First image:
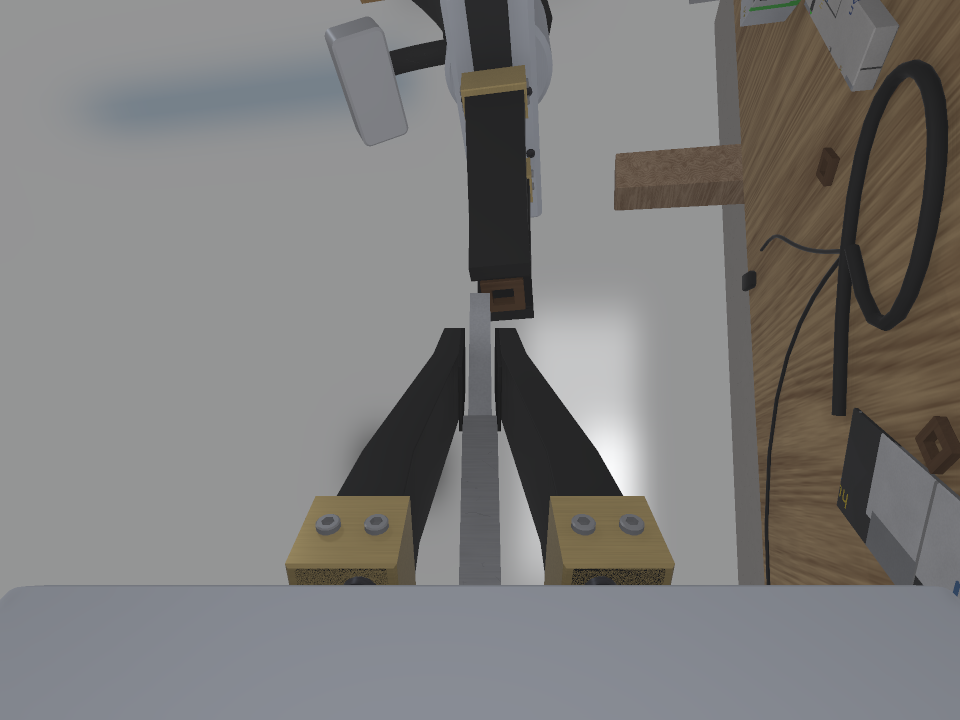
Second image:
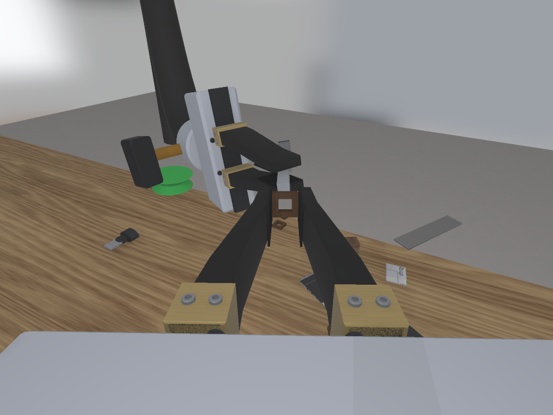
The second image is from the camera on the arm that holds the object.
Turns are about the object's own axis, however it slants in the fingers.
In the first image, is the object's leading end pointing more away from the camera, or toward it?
Toward
